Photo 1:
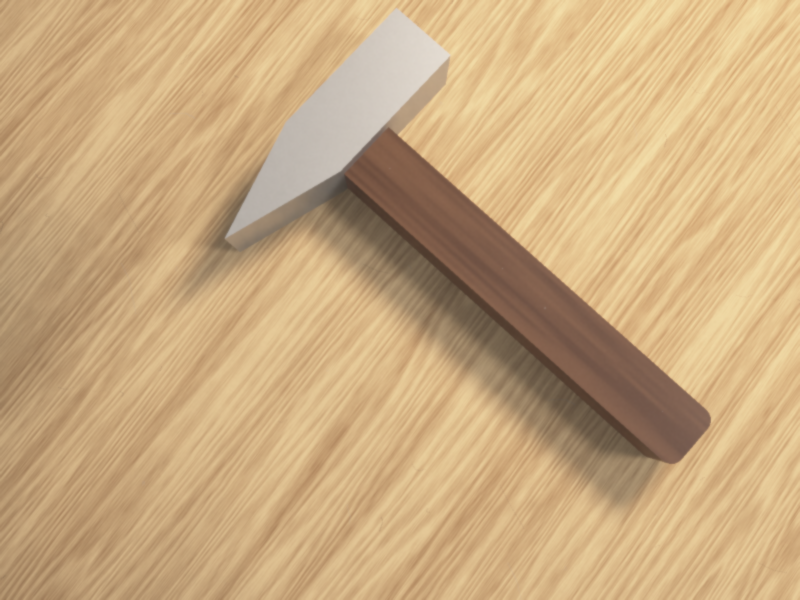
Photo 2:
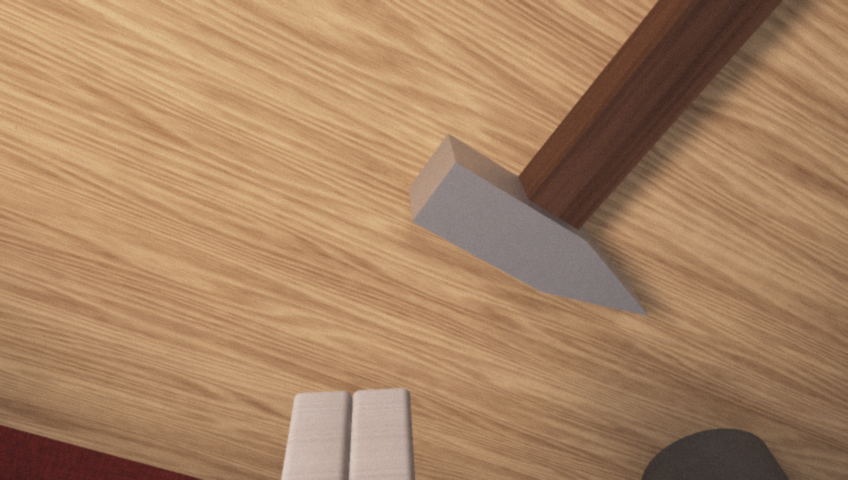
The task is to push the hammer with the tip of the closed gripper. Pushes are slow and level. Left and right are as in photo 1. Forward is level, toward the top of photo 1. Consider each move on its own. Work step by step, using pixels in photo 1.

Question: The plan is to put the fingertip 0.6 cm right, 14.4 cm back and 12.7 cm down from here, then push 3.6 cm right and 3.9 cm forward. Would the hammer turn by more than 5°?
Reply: Center of mass: [363, 141]
Path: [446, 327] to [532, 233]
Looking along the push, its line passes 7.8 cm right of the center of mass.
Pushing on the right turns it counterclockwise.
Answer: Yes

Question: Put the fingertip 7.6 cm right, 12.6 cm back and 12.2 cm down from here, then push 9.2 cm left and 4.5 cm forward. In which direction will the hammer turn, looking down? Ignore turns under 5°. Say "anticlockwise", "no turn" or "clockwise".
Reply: Center of mass: [363, 141]
Path: [619, 281] to [394, 173]
Looking along the push, its line passes 0.7 cm left of the center of mass.
Pushing on the left turns it clockwise.
Answer: clockwise

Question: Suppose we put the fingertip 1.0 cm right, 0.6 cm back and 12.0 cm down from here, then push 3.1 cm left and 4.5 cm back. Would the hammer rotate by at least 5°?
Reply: Center of mass: [363, 141]
Path: [454, 1] to [381, 103]
Looking along the push, its line passes 0.2 cm right of the center of mass.
That leaves almost no lever to turn it.
Answer: No.
